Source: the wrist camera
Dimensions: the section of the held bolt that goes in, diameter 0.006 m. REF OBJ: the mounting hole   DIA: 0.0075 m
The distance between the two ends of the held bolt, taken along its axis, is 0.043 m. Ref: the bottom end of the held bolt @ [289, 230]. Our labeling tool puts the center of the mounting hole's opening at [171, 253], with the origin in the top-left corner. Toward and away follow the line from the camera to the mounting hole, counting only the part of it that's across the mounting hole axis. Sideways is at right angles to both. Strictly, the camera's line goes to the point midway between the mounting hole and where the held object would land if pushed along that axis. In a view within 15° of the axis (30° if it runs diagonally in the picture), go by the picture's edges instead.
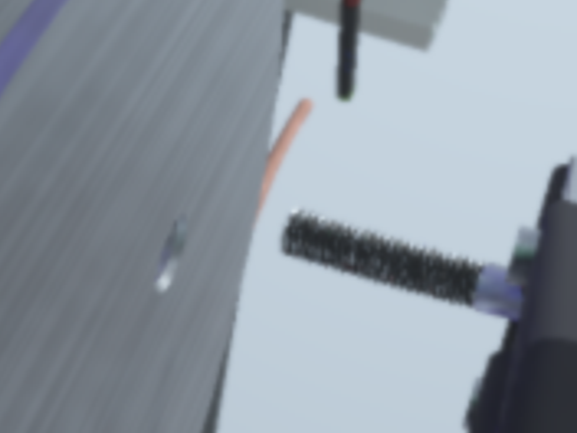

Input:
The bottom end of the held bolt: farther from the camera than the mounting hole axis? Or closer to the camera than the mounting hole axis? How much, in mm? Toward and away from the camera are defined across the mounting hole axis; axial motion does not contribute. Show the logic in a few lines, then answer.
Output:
Tip at [289, 230], mounting hole at [171, 253]
Gap along the axis ≈ 9.6 mm
Pushed straight in, it lands at [208, 203]
Its miss has a component of 20.1 px farther from the camera
Scale that way ≈ 1.95 px/mm
Offset = 20.1 / 1.95 = 10.3 mm
Final answer: farther, 10.3 mm
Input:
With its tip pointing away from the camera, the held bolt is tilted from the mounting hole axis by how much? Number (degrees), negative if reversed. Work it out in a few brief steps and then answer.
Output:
If it were straight, the held bolt would be seen about 82° from end-on
It's seen about 74° from end-on
Its rear end leans 82 - 74 = 8° closer to the camera, so its tip points farther from the camera
Final answer: 8
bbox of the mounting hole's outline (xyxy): [159, 221, 184, 286]
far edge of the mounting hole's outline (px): [179, 255]
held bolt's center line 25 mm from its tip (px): [504, 292]
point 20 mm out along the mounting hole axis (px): [355, 313]
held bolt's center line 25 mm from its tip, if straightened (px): [505, 291]
